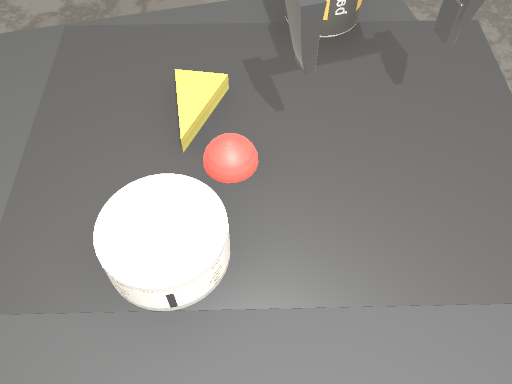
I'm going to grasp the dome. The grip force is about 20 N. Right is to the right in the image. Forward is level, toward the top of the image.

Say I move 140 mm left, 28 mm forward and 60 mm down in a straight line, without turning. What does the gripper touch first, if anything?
Nothing
